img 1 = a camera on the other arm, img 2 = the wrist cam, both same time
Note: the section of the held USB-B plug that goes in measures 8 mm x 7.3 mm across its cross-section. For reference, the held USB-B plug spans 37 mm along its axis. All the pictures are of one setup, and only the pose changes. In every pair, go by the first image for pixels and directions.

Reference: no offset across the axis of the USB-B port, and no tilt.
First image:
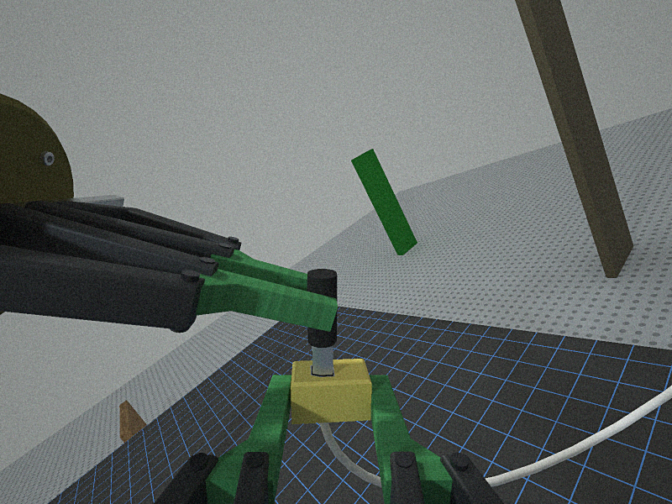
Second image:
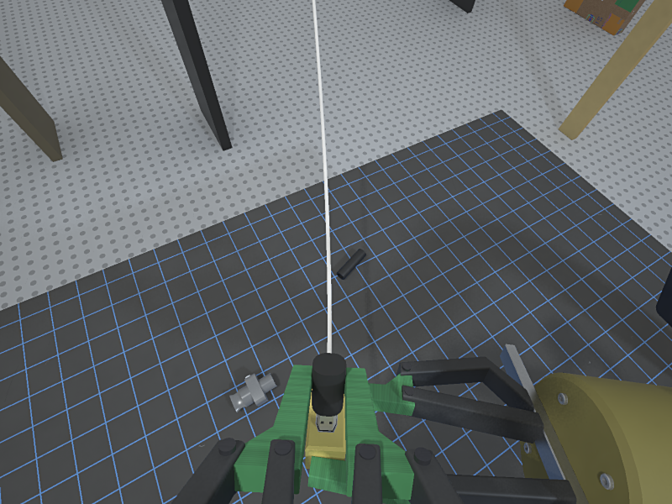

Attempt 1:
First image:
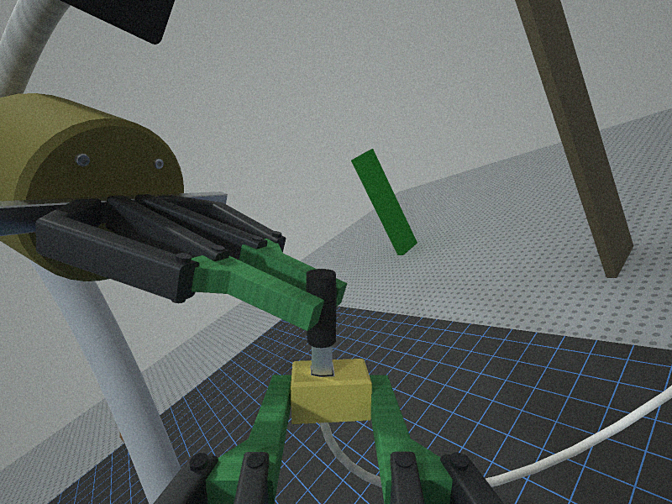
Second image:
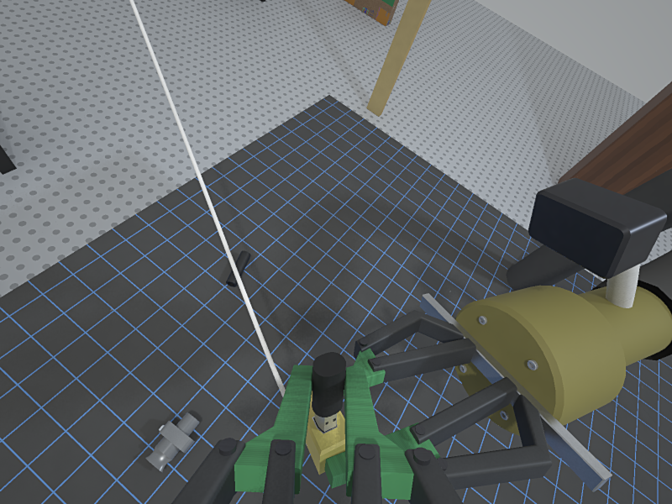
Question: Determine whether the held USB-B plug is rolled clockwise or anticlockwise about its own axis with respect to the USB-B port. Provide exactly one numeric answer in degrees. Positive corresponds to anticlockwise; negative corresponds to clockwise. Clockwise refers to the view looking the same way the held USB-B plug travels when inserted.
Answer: 0

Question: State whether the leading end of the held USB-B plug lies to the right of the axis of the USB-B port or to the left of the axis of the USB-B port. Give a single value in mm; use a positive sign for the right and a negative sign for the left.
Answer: -0.2

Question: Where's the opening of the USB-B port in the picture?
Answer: (322, 369)

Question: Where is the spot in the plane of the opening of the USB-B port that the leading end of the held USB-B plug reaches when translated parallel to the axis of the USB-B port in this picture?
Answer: (321, 369)

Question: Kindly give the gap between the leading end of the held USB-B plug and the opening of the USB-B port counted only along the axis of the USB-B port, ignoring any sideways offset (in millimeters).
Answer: 0.2 mm

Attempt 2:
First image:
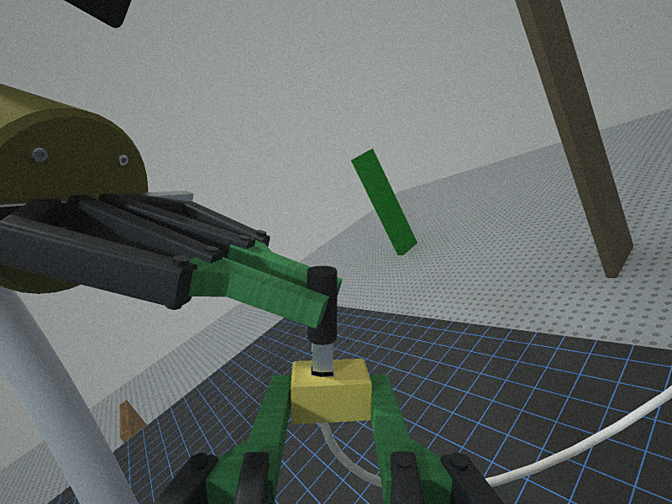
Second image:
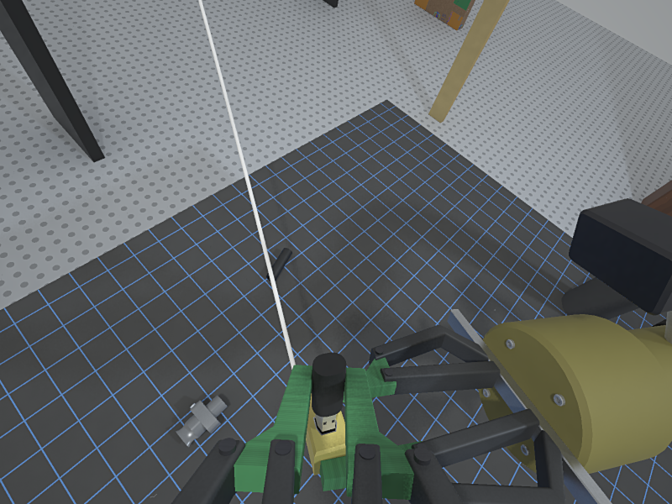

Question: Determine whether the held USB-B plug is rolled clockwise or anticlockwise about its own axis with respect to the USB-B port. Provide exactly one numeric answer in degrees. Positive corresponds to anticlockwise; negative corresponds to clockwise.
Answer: 0

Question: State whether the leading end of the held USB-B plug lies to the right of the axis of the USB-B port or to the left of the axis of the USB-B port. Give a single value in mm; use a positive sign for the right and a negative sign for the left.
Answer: 0.0

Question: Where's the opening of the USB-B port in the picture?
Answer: (322, 369)

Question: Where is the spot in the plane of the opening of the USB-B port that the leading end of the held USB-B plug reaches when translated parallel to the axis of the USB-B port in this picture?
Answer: (322, 369)

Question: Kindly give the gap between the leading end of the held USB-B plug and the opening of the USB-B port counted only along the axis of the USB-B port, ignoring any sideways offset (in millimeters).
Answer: 1.3 mm

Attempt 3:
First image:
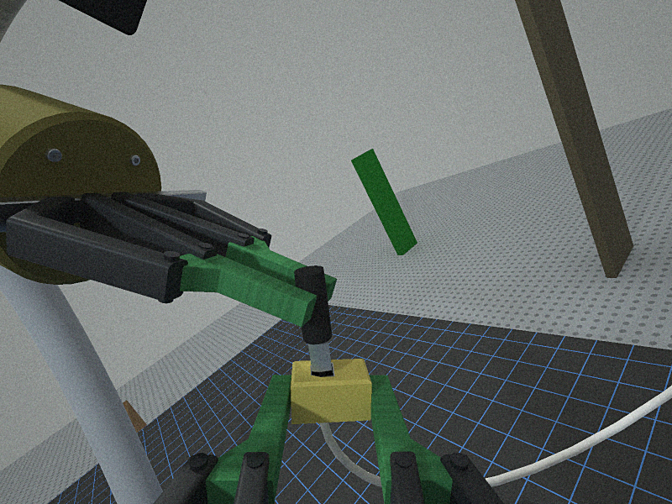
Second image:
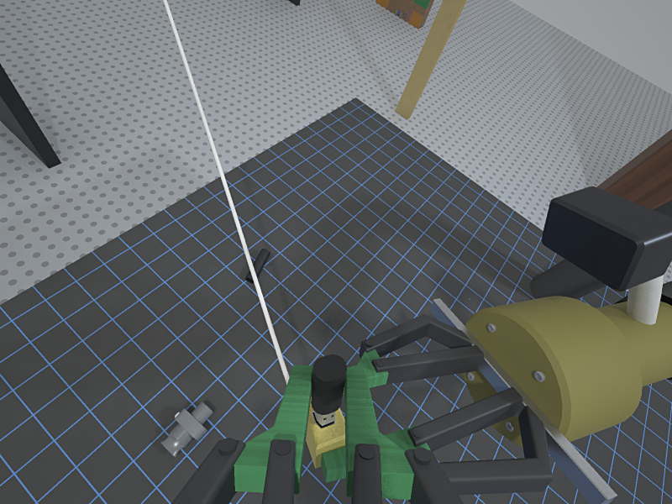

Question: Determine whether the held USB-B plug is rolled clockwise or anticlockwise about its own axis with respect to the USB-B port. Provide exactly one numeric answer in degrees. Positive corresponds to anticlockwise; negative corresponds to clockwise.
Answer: 1

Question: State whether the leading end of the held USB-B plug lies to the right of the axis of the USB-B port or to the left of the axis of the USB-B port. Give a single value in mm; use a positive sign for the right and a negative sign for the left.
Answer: -0.3

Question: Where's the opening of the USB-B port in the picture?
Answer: (322, 369)

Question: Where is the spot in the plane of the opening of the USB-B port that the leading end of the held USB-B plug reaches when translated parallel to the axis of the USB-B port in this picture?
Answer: (321, 369)

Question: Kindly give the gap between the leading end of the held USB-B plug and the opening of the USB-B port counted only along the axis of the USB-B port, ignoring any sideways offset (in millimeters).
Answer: 1.5 mm
